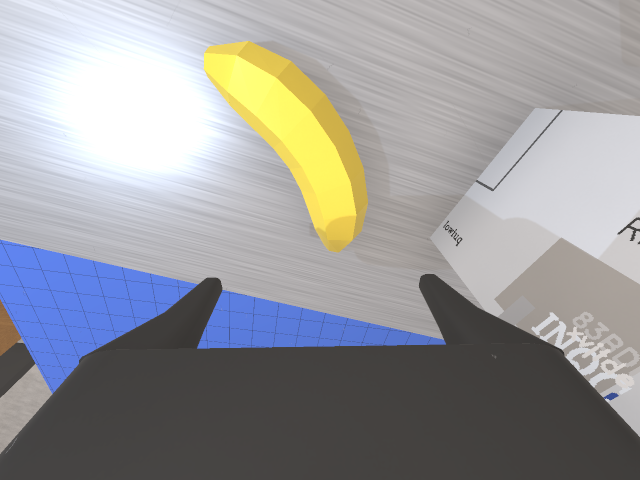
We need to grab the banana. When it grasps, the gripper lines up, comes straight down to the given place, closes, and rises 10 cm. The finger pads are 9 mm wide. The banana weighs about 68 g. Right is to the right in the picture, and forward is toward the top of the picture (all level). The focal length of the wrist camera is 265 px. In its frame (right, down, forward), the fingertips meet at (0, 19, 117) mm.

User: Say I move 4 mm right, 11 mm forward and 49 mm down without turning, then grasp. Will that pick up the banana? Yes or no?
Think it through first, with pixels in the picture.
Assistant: Open fingertips: (251, 215) and (401, 213)
Their height above the table: 9 mm
Way in: clear.
The fingers overlap it by 19 mm from their tips.
Width at the pads: 30 mm
Once gripped, the pads press on it about 10° from head-on.
Weight: about 68 g
Center of mass: (309, 155), 37 mm horizontally from the middle of where it's gripped
The pads can hold that.
Answer: Yes

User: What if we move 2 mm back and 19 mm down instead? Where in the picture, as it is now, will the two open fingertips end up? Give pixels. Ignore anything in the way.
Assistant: (233, 263) and (406, 261)

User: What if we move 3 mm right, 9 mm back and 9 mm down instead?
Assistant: (237, 287) and (415, 285)

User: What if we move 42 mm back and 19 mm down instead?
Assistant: (245, 321) and (395, 319)
